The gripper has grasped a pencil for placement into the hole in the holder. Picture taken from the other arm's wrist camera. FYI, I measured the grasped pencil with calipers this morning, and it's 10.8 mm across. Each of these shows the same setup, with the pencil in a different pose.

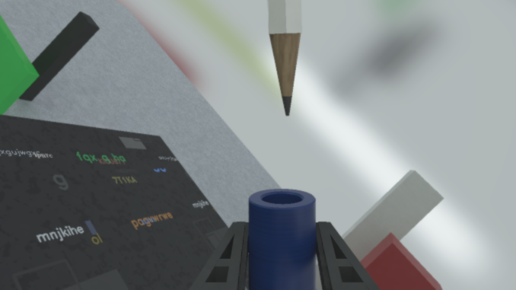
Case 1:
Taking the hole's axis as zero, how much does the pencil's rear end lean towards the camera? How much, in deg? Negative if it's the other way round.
8.1
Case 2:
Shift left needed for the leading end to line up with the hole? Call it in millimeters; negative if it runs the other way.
1.7
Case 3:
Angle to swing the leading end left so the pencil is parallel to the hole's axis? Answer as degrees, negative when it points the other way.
1.7
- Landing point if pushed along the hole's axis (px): (287, 207)

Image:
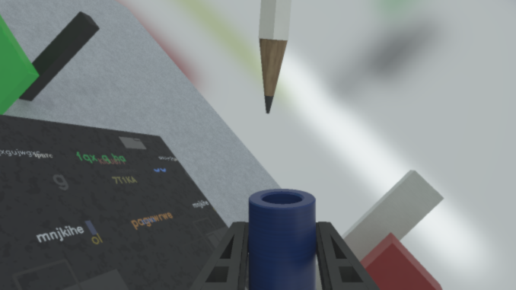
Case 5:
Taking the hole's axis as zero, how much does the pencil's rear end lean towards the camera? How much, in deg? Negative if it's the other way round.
9.6
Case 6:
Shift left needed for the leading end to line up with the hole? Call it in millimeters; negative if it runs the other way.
-4.7
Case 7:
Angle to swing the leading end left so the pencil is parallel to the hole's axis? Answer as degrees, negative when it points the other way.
-4.4
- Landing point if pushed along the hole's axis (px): (267, 196)

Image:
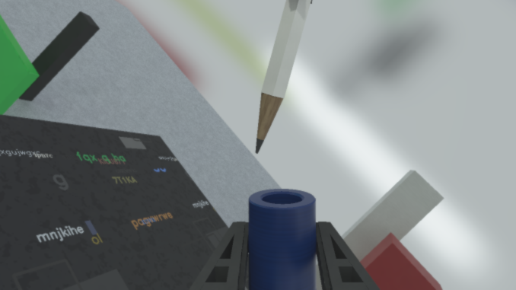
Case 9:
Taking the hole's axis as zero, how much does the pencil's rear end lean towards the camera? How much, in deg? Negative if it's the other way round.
3.9
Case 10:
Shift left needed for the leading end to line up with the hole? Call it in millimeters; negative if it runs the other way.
-9.1
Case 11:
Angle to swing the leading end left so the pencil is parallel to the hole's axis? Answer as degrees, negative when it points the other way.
-15.3
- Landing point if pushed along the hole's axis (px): (256, 177)

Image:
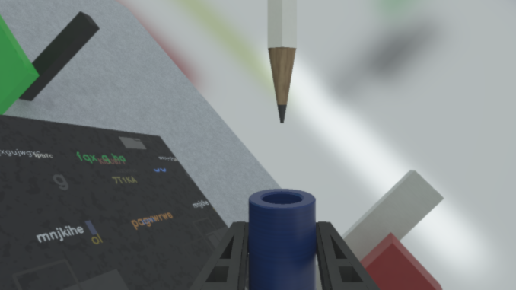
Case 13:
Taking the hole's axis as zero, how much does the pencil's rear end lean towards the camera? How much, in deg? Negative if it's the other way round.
0.0
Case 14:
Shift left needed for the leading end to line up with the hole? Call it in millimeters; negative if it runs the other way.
0.0
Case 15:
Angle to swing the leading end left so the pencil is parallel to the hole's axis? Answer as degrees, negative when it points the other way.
0.0
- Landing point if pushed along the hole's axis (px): (282, 197)

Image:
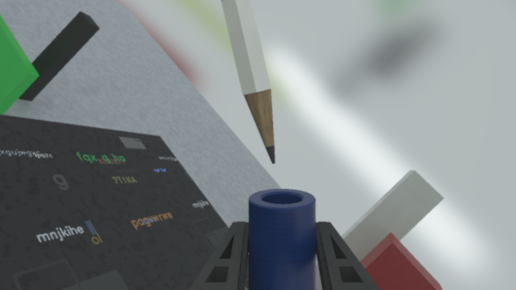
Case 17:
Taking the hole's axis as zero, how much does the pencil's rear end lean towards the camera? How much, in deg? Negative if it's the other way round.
2.5
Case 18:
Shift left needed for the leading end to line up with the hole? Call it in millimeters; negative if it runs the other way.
-2.7
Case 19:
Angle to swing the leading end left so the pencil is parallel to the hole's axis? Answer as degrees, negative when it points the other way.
12.8
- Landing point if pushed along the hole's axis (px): (273, 196)

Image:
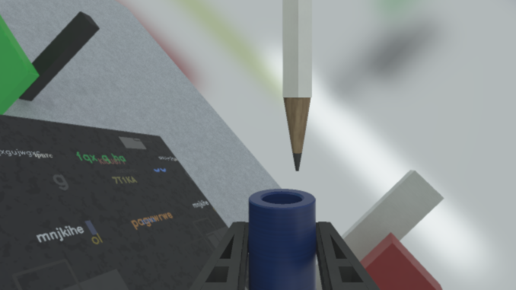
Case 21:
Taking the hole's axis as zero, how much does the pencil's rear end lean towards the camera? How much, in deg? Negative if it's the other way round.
0.0
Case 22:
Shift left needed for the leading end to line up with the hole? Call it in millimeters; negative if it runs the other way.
5.0
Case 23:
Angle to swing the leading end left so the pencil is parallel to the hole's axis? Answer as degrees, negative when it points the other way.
0.0
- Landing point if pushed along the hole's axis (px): (297, 196)
